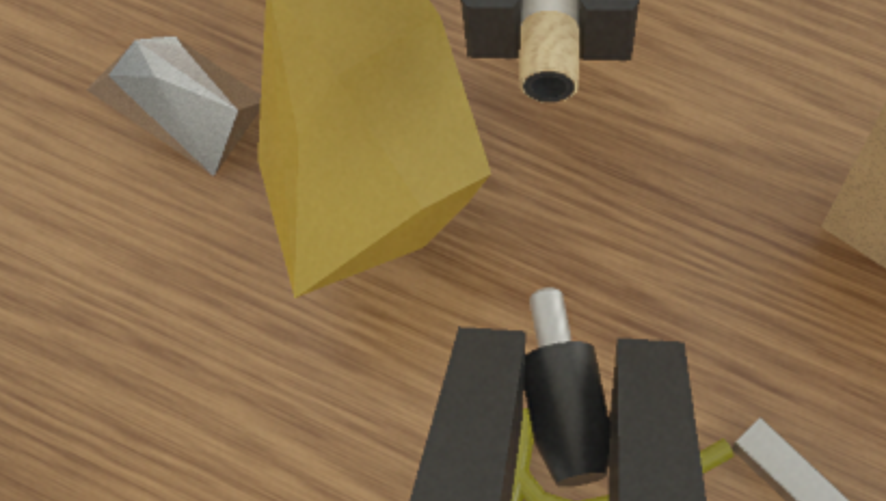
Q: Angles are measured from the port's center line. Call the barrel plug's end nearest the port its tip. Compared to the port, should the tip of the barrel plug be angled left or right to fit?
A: Right.
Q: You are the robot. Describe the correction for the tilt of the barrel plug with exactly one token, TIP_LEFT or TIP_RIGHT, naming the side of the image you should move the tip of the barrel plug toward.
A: TIP_RIGHT
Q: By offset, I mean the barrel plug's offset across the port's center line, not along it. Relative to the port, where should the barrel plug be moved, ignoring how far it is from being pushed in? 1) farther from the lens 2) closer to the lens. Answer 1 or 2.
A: 1
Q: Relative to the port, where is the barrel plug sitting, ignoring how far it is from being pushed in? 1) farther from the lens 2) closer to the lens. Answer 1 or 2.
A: 2
